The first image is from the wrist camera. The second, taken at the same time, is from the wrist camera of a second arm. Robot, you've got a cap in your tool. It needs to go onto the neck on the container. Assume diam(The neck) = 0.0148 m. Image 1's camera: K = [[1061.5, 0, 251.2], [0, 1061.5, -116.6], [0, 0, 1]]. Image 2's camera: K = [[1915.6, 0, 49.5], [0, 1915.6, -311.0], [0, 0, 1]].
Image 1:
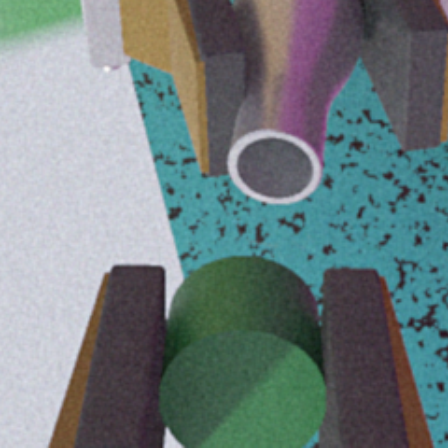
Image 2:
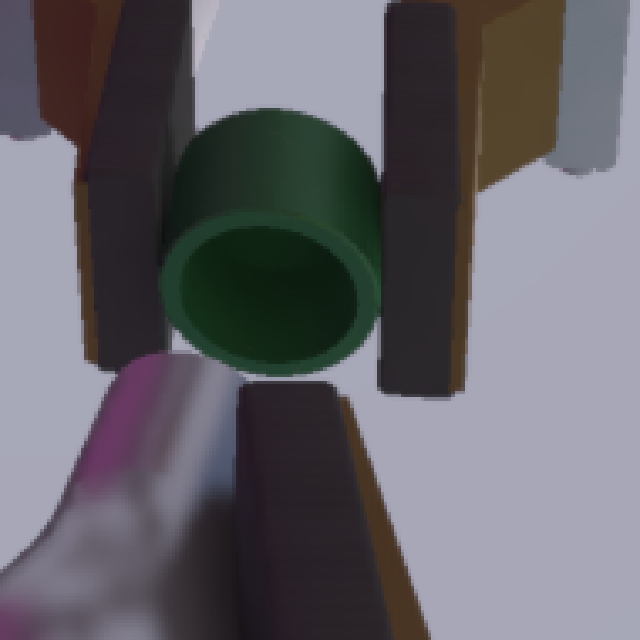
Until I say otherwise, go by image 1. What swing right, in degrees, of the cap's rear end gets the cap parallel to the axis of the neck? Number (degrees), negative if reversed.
-6
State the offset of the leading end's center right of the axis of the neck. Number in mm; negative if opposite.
-1.0
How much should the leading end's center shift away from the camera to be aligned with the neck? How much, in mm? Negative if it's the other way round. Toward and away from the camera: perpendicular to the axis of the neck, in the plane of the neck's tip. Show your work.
Image 1: leading end at (243, 319), neck at (274, 168)
Image 2: leading end at (267, 296), neck at (191, 429)
Let g be the gap along the axis, d the offset away from image 1's camera, and s the offset to the right in image 1
s ≈ -1.0 mm
In image 1 it looks 20.2 mm out along the axis: 0.66 g + 0.75 d = 20.2
In image 2 it looks 13.6 mm out along the axis: 0.63 g - 0.72 d - 0.3 s = 13.6
Solving: g = 25.9 mm, d = 4.2 mm
Answer: -4.2
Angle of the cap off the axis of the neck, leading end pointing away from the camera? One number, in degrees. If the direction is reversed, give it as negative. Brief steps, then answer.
If it were straight, the cap would be seen about 49° from end-on
It's seen about 39° from end-on
Its rear end leans 49 - 39 = 10° towards the camera, so its leading end points away from the camera
Answer: 10
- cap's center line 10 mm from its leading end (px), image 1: (243, 372)
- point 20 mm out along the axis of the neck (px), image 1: (259, 265)
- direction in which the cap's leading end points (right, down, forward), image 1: [0.00, -0.29, 0.96]
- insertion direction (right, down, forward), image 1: [0.12, -0.43, 0.89]
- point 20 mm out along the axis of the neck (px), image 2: (240, 290)
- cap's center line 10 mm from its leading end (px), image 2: (274, 223)
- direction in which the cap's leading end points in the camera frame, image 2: [-0.17, 0.43, -0.89]
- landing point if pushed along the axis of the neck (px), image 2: (208, 476)
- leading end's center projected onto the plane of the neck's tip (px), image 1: (265, 188)
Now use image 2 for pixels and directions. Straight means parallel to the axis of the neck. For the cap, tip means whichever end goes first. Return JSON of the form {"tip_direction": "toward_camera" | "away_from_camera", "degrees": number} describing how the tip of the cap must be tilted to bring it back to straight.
{"tip_direction": "toward_camera", "degrees": 7}
